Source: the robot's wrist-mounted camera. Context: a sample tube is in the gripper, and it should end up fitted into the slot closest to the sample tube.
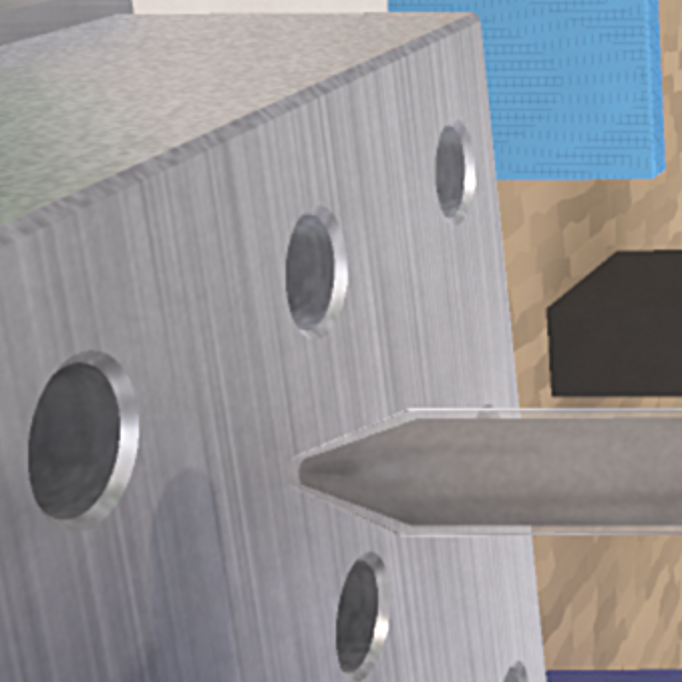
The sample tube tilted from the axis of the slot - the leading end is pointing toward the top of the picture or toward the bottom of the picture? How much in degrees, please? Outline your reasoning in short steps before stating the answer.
Leading end at [295, 471]
20 mm back along its center line: [542, 471]
If it were straight, that would be at [542, 470]
The difference has a component of 1.3 px toward the bottom of the picture
At about 12.62 px/mm, that's 1.3 / 12.62 = 0.1 mm
Its back end leans asin(0.1 / 20) = 0° that way
So: 0°

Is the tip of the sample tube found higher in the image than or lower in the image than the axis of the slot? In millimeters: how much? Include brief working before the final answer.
Leading end at [295, 471], slot at [86, 440]
Gap along the axis ≈ 9.3 mm
Pushed straight in, it lands at [180, 472]
Its miss has a component of 32.7 px toward the bottom of the picture
Scale that way ≈ 13.32 px/mm
Offset = 32.7 / 13.32 = 2.5 mm
So: Lower, 2.5 mm

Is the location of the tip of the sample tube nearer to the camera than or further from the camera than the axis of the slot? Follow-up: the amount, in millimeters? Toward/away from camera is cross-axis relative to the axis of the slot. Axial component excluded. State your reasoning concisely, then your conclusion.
Leading end at [295, 471], slot at [86, 440]
Gap along the axis ≈ 9.3 mm
Pushed straight in, it lands at [180, 472]
Its miss has a component of 97.2 px further from the camera
Scale that way ≈ 7.52 px/mm
Offset = 97.2 / 7.52 = 12.9 mm
So: Further, 12.9 mm

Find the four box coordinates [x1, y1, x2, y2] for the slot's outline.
[36, 362, 131, 519]

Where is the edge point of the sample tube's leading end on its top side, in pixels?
[296, 455]

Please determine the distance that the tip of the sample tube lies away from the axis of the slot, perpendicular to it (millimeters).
13.2 mm
